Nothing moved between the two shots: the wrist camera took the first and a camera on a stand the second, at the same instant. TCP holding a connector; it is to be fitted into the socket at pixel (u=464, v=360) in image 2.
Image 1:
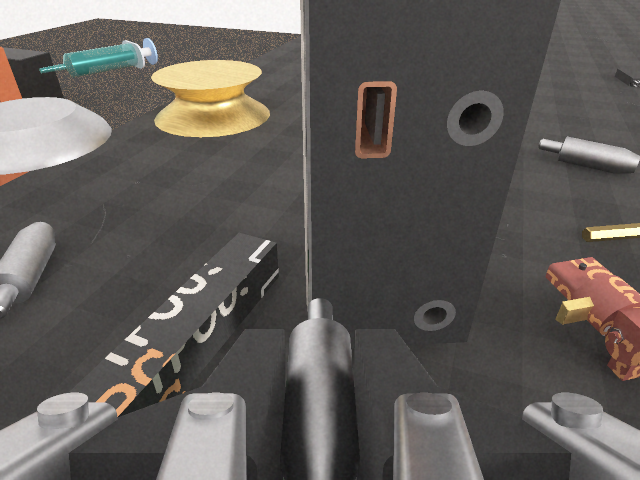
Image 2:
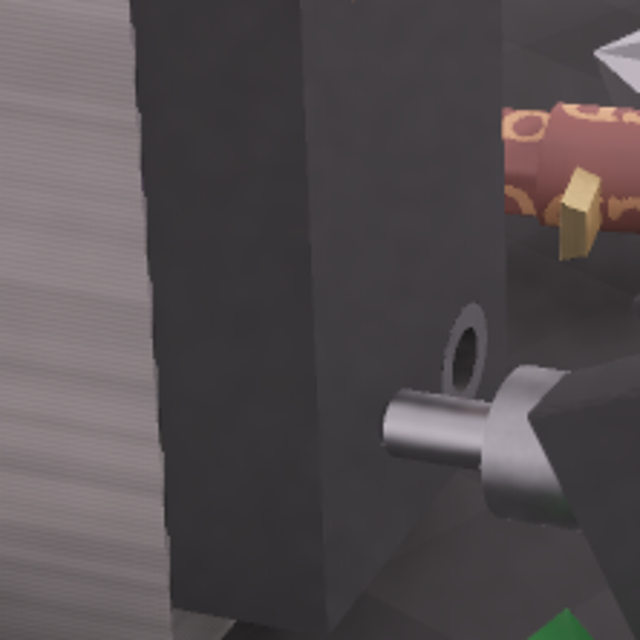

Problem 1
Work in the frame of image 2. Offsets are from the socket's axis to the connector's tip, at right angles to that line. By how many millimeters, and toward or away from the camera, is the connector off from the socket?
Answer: 30.3 mm toward the camera.
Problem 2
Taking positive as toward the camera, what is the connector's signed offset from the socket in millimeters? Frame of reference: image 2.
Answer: +30.3 mm
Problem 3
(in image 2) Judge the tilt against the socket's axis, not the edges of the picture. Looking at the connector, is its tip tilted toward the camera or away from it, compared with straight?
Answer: away
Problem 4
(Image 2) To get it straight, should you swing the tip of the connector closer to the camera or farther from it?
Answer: closer
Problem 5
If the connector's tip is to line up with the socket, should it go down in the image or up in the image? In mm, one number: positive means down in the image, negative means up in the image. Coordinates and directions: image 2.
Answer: -6.2
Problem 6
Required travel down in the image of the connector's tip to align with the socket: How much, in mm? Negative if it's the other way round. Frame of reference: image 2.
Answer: -6.2
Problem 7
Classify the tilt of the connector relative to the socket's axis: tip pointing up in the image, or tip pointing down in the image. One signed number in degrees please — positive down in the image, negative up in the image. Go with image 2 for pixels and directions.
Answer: 1
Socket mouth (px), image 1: [434, 315]
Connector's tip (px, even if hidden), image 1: [320, 305]
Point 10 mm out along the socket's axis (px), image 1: [446, 346]
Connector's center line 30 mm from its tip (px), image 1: [320, 423]
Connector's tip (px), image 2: [390, 421]
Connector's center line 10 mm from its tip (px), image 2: [503, 439]
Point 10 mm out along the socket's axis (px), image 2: [569, 378]
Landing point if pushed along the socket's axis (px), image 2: [325, 410]
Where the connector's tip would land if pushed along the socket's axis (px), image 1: [318, 289]
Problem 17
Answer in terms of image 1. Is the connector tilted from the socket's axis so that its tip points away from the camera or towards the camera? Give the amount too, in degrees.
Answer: Away, 4°
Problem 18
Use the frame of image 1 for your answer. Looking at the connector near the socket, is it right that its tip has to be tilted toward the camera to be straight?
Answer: Yes
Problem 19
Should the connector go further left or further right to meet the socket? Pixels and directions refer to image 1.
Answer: right
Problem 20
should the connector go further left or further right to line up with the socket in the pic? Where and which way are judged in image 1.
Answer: further right
